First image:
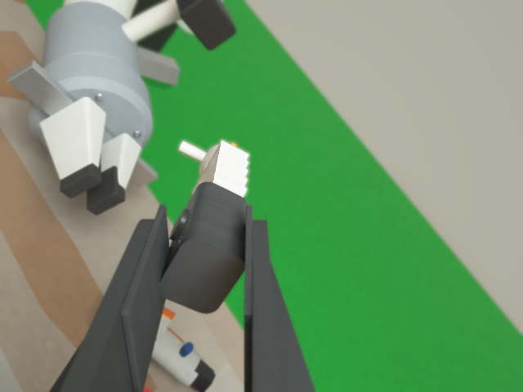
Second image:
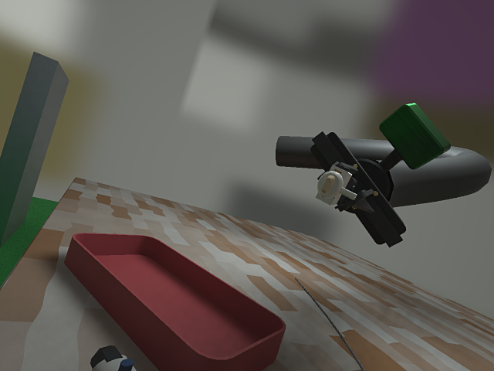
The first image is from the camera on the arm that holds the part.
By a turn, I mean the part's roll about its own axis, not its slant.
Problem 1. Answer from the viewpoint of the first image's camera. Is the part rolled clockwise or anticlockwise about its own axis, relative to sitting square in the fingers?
Clockwise

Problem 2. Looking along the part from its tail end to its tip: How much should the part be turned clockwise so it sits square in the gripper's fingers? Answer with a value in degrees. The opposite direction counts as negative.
-28.6
